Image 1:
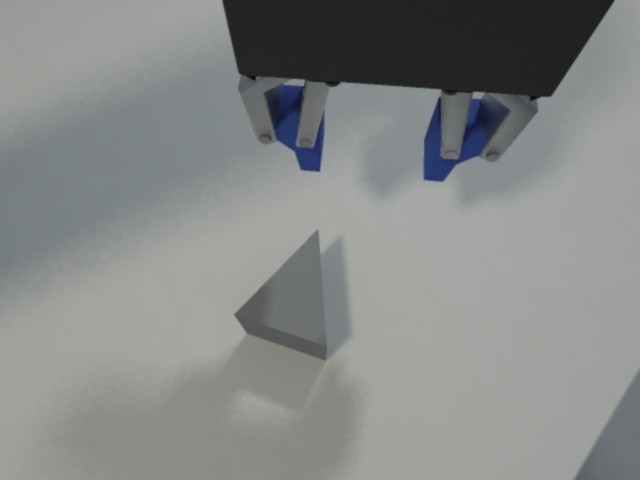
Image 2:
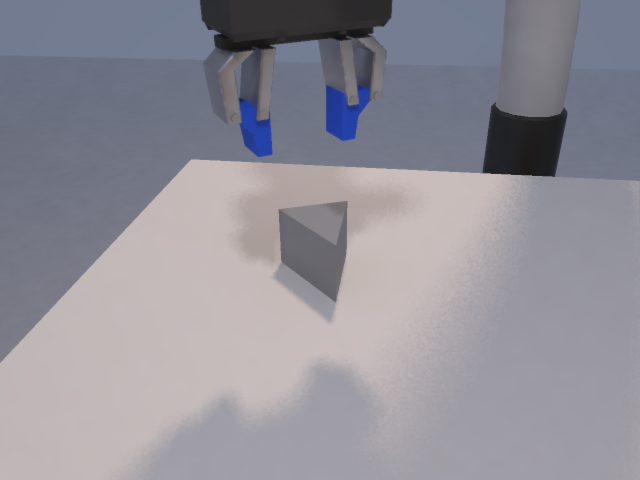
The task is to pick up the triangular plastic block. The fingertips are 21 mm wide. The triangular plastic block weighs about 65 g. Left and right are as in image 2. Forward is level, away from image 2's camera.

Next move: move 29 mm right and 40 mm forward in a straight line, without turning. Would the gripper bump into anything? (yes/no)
no
